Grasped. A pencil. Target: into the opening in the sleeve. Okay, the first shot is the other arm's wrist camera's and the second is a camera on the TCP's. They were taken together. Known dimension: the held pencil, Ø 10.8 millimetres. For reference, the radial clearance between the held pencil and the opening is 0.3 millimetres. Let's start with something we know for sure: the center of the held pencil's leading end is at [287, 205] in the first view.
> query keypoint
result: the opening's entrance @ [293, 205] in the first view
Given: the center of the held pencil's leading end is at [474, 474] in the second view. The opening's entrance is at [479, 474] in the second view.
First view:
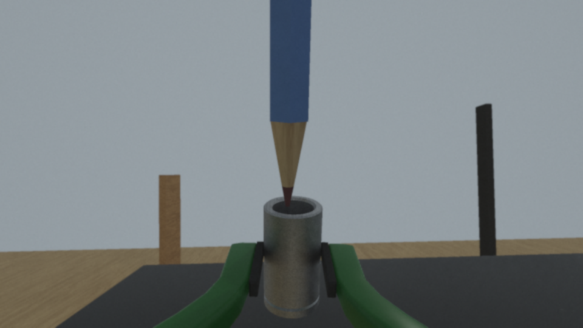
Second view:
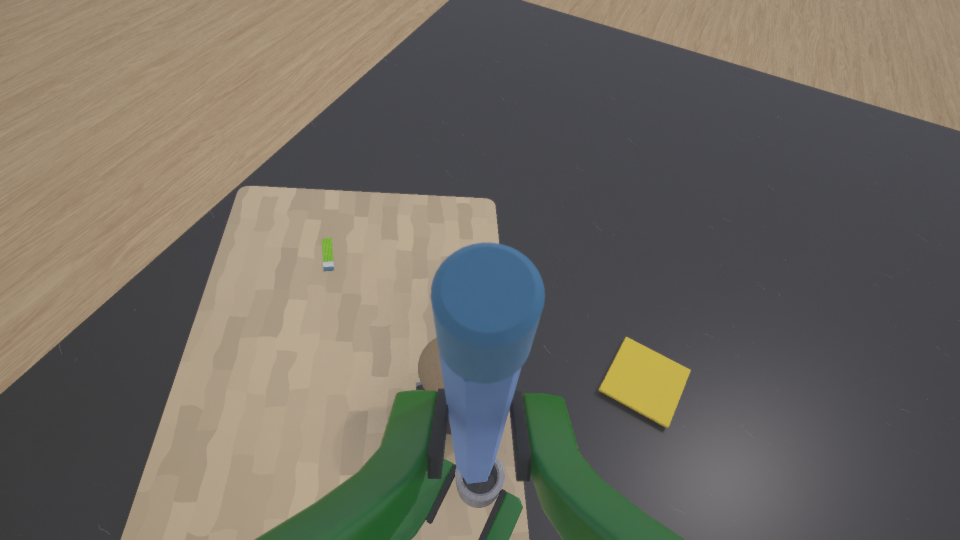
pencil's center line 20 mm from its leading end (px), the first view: [288, 131]
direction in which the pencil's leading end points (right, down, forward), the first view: [-0.01, 0.97, 0.25]
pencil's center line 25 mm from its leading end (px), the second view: [475, 464]
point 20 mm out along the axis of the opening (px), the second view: [481, 466]
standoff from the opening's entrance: 0.01 cm
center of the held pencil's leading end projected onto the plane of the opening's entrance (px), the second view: [474, 475]
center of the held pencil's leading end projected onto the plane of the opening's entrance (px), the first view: [287, 206]
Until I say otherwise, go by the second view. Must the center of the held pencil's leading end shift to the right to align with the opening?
yes
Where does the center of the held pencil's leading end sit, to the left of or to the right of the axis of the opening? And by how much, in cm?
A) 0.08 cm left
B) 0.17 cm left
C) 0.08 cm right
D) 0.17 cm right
B
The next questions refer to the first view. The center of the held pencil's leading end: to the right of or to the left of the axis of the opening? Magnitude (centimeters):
left, 0.15 cm
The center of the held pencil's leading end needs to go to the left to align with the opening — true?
no
